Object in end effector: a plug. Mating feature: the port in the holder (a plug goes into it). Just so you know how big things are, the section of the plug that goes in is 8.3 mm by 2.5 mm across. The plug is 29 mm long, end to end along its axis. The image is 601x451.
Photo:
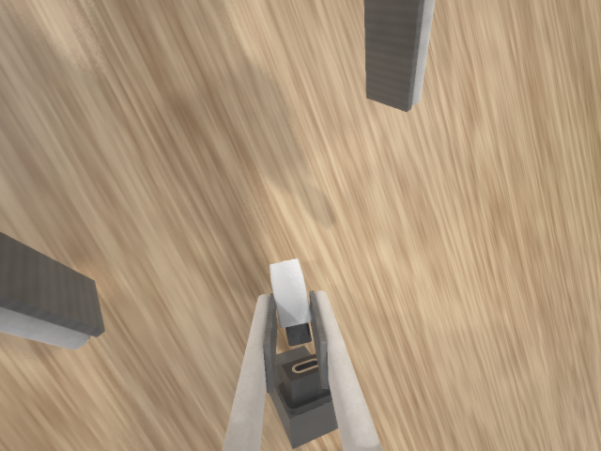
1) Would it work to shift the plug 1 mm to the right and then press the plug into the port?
Not yet. Tilt the plug's rear end 6° to the right and 11° nearer to the camera, pivoting on its leading end. Turn it 20° anticlockwise, as seen from its rear end. Then make that move, and push it straight in.
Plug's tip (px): (300, 343)
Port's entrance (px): (306, 365)
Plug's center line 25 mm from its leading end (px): (286, 272)
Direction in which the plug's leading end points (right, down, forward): [0.20, 0.98, -0.08]
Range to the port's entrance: 10.4 cm
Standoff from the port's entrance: 8 mm
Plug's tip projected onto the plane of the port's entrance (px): (302, 365)
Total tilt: 12°
